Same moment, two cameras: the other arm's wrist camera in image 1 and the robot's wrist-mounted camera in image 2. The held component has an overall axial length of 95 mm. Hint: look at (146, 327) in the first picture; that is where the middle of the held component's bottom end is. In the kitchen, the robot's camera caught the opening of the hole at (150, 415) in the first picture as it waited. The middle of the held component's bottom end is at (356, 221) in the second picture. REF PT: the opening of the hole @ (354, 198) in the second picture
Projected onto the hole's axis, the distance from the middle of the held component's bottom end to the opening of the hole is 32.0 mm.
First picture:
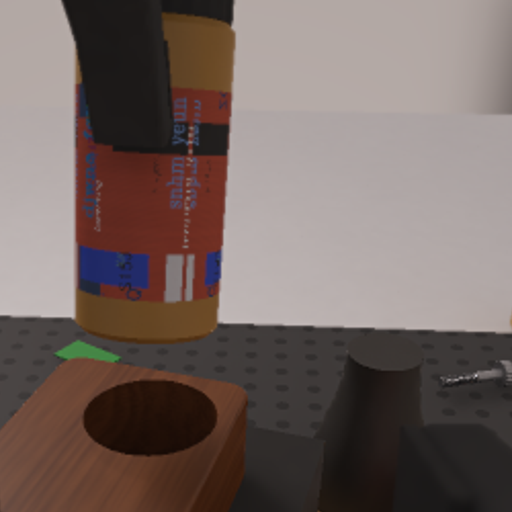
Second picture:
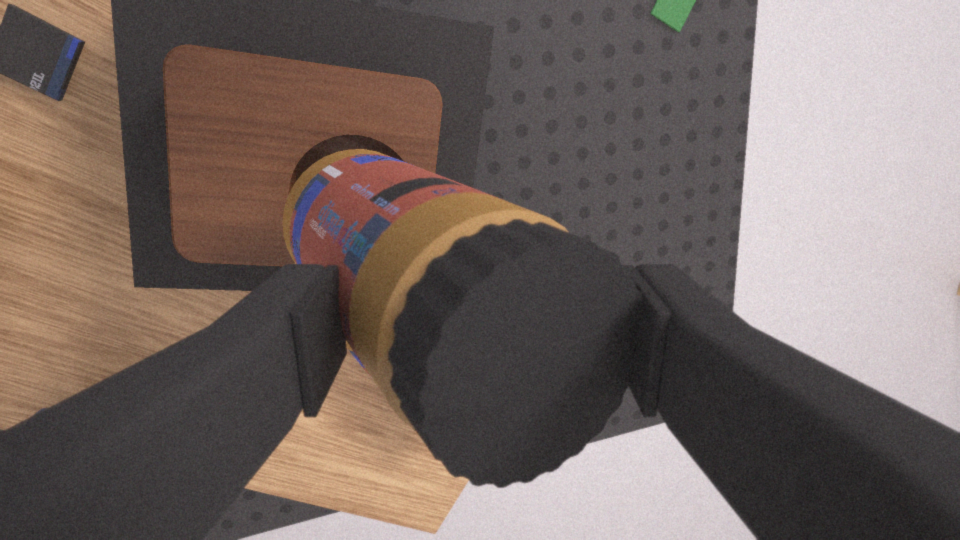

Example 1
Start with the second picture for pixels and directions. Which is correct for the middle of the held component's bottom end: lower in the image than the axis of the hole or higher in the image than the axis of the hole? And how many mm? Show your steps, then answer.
Leading end at (356, 221), hole at (354, 198)
Gap along the axis ≈ 32.0 mm
Pushed straight in, it lands at (354, 198)
Its miss has a component of 0.2 px toward the top of the picture
Scale that way ≈ 2.81 px/mm
Offset = 0.2 / 2.81 = 0.1 mm
So: Higher, 0.1 mm
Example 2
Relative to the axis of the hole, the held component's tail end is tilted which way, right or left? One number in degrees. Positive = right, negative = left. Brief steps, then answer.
Leading end at (356, 221)
50 mm back along its center line: (424, 274)
If it were straight, that would be at (363, 282)
The difference has a component of 61.7 px right
At about 4.72 px/mm, that's 61.7 / 4.72 = 13.1 mm
Its tail end leans asin(13.1 / 50) = 15° that way, so its leading end points left
So: 15
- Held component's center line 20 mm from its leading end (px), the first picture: (148, 260)
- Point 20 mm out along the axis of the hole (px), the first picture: (148, 362)
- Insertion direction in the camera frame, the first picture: [0.00, 0.81, 0.58]
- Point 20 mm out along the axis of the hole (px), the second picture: (355, 211)
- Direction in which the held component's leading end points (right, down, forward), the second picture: [-0.49, -0.31, 0.82]
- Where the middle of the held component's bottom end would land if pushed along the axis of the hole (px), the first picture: (150, 415)
